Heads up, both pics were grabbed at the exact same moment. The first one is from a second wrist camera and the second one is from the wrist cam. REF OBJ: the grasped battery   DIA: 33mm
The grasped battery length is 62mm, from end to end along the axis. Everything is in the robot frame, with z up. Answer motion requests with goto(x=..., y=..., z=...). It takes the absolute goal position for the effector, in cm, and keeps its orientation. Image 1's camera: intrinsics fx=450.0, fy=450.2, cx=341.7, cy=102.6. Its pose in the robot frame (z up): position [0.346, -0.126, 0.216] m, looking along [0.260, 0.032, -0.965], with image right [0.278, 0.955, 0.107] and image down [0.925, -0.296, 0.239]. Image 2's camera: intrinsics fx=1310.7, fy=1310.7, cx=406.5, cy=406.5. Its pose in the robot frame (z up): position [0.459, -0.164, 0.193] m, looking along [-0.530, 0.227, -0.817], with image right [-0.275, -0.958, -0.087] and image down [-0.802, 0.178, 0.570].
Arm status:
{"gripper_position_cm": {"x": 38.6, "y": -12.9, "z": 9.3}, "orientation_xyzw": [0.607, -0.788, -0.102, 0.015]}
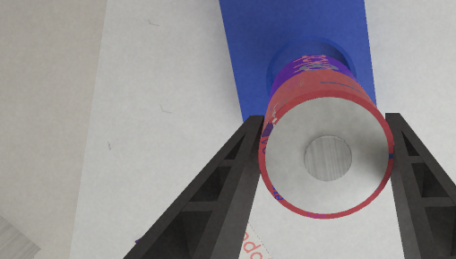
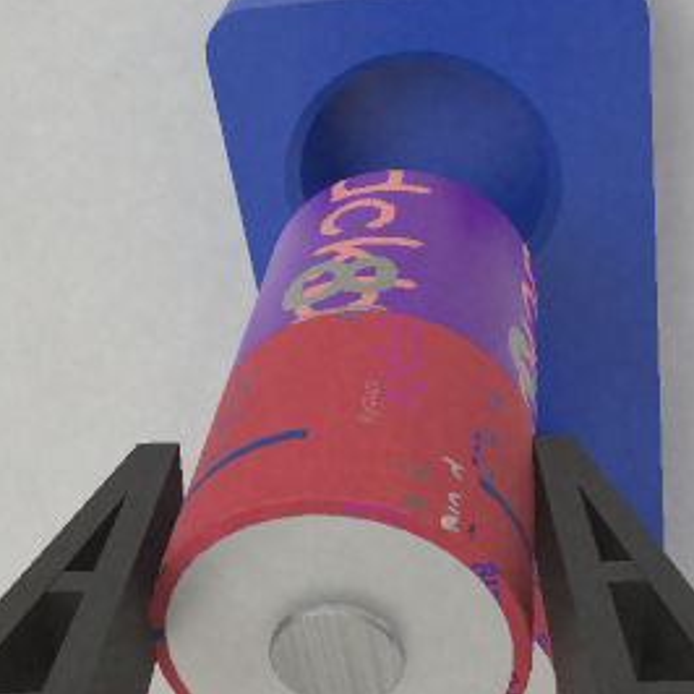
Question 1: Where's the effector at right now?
{"x": 38.6, "y": -12.9, "z": 9.3}
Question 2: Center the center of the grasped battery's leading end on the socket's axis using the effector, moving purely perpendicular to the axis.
goto(x=38.6, y=-12.9, z=9.3)
